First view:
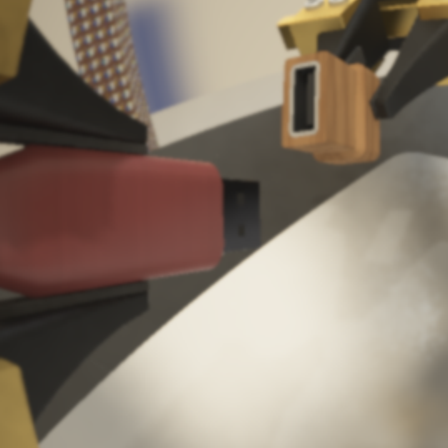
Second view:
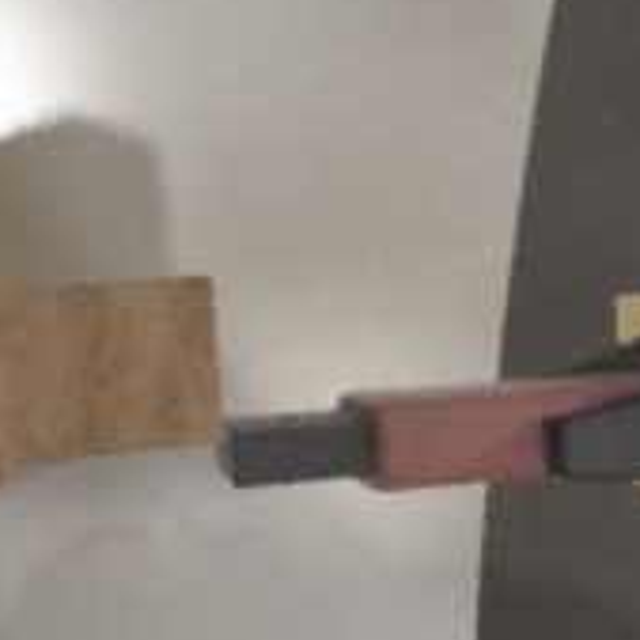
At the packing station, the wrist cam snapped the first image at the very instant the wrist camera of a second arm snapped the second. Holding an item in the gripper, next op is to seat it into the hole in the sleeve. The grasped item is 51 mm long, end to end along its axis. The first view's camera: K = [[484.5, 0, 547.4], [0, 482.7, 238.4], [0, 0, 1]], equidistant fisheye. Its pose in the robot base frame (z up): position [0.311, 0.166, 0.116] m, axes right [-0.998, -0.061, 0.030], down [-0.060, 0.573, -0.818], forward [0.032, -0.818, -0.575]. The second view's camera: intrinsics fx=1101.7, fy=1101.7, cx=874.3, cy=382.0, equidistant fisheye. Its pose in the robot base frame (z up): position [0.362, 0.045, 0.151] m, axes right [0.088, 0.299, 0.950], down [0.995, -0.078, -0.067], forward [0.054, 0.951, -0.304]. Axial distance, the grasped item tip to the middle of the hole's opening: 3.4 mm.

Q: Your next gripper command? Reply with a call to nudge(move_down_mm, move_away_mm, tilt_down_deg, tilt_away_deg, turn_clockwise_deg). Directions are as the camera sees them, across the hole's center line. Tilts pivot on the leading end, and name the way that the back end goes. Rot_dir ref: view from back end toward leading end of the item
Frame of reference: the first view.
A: nudge(-22.2, -4.9, 0, -3, -1)
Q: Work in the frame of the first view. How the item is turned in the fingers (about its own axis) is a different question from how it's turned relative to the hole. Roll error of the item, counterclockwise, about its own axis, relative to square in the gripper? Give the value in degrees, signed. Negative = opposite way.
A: 2
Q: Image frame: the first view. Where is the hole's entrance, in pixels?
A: (304, 98)
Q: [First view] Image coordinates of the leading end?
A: (251, 215)
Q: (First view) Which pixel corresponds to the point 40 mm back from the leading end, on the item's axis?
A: (61, 220)
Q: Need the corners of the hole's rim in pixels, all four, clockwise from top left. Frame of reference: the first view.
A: (294, 68), (316, 64), (314, 130), (292, 133)
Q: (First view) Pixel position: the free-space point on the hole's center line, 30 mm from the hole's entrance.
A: (195, 56)
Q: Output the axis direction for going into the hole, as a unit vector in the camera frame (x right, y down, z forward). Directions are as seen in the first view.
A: [0.04, -0.07, 1.00]
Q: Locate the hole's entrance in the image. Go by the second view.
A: (201, 350)
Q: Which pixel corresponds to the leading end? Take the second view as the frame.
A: (223, 452)
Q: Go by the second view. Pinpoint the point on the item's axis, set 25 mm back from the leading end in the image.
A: (492, 429)
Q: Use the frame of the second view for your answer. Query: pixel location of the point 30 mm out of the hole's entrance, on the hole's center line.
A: (601, 315)
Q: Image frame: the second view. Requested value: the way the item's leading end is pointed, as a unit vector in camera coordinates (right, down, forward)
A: [-0.76, 0.06, -0.65]
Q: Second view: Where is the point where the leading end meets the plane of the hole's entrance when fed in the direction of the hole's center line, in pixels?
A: (185, 456)
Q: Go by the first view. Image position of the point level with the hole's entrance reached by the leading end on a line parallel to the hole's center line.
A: (262, 214)
